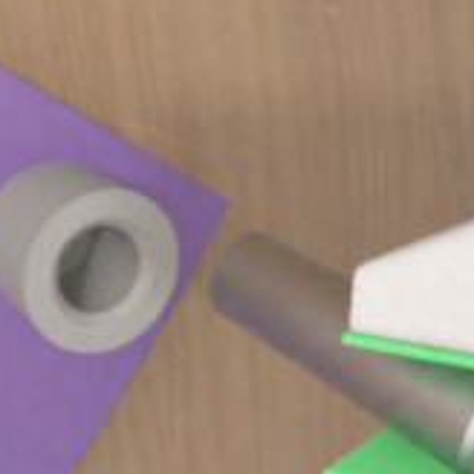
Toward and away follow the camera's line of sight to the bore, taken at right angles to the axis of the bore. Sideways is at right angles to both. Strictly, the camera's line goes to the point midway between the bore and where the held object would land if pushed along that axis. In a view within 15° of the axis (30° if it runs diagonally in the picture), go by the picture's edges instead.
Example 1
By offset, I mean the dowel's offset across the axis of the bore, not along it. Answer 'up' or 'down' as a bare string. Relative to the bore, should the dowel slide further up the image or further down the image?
down
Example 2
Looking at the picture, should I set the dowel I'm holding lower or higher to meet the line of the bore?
lower
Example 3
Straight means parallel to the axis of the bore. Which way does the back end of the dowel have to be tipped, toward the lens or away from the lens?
Toward the lens
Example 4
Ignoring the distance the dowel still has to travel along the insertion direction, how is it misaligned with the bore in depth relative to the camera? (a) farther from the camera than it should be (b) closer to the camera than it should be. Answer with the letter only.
a
